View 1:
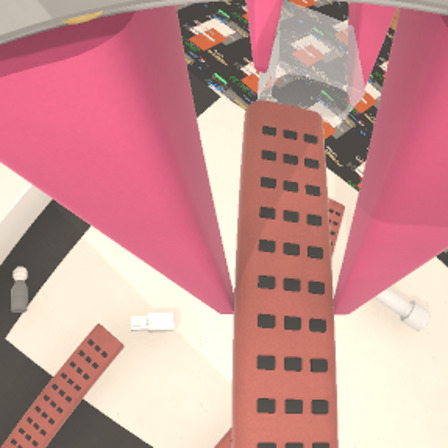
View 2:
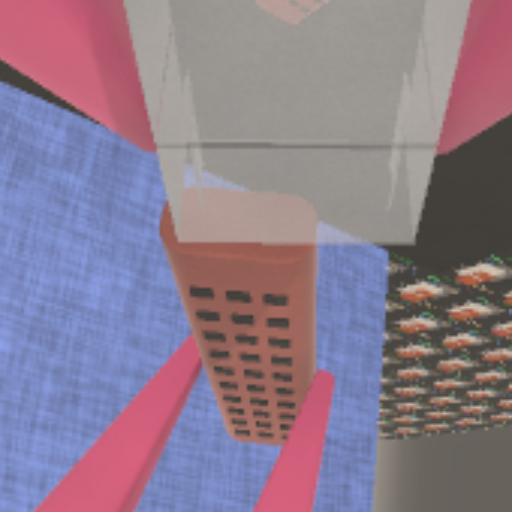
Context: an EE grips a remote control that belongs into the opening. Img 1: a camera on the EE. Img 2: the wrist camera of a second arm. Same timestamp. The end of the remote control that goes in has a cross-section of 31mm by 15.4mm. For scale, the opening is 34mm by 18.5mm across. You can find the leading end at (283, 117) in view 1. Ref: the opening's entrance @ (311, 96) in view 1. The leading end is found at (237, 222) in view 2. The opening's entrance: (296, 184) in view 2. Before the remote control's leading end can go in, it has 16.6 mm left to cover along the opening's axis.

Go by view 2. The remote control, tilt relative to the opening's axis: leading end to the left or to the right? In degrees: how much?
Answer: Left, 1 degree
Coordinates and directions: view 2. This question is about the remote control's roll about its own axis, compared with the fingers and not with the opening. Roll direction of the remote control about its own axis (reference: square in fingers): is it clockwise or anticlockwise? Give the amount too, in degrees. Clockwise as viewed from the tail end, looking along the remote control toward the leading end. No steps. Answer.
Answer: Clockwise, 17 degrees
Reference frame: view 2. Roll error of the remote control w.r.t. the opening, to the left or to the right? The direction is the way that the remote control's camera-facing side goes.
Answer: Left
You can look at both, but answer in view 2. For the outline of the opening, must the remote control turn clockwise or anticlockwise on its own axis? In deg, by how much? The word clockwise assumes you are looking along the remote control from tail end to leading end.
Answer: Clockwise, 6 degrees
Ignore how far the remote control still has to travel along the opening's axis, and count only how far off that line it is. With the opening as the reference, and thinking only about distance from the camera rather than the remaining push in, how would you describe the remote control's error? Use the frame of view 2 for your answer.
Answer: Further from the camera than the target
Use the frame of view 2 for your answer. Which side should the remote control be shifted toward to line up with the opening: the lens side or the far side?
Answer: the lens side
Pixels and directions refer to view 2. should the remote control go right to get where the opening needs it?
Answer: yes
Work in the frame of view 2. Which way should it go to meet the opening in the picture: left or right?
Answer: Right
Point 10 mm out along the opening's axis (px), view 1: (311, 111)
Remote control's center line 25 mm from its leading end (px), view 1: (283, 163)
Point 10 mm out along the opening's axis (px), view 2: (295, 214)
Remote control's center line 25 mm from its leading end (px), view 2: (246, 279)
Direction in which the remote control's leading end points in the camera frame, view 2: [0.00, -0.51, -0.86]
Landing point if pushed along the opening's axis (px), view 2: (232, 173)
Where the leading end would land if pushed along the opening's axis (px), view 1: (284, 91)
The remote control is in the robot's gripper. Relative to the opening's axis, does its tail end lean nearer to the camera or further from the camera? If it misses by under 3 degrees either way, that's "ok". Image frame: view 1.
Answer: ok
